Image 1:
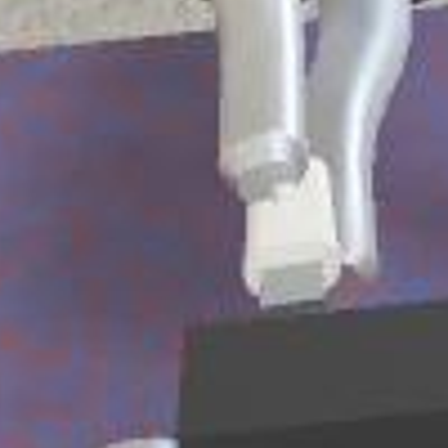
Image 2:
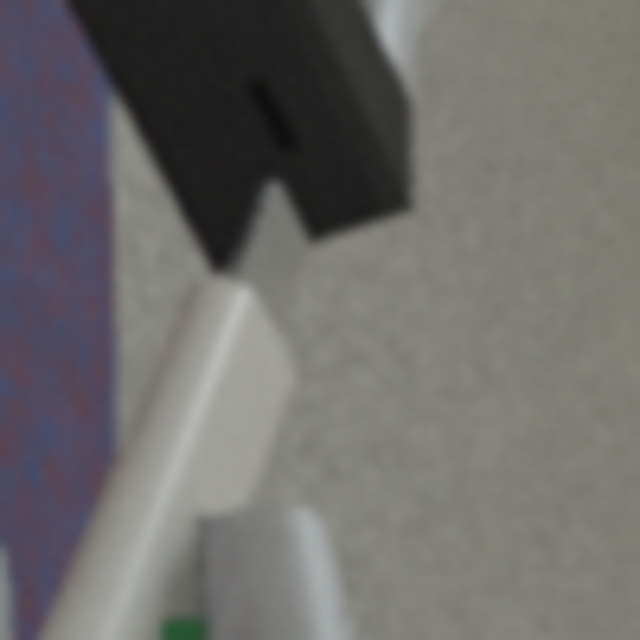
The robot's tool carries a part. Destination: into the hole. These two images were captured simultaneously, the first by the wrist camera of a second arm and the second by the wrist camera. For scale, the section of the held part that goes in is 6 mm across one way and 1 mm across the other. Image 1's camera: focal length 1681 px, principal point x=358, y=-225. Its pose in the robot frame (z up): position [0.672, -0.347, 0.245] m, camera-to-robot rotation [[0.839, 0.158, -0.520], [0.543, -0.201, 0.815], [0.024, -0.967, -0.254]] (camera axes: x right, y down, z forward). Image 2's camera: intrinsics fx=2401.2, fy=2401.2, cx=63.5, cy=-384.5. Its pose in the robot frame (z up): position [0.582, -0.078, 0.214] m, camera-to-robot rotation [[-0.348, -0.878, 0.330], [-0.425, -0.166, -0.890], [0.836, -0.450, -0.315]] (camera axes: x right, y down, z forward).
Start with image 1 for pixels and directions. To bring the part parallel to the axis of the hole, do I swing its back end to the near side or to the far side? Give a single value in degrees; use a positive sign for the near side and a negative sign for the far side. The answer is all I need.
+15

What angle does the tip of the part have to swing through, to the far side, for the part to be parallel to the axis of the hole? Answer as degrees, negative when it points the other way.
+15

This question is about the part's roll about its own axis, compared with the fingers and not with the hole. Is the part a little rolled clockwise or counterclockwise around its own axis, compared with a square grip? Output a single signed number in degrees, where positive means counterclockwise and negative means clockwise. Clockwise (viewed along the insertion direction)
+21

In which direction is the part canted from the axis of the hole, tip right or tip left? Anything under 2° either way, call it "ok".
ok
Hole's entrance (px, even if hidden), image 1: x=325, y=358
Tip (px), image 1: x=293, y=307
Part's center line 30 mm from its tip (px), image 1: x=290, y=216
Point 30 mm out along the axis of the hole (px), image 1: x=315, y=182
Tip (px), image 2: x=287, y=214
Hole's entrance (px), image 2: x=273, y=118
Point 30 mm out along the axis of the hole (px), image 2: x=253, y=407
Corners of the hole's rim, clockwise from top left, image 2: x=245, y=85, x=263, y=79, x=300, y=150, x=282, y=156
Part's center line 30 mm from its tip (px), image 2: x=148, y=572
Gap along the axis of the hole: 7.9 mm
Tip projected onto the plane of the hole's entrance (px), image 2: x=290, y=147
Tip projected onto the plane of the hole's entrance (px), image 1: x=294, y=360
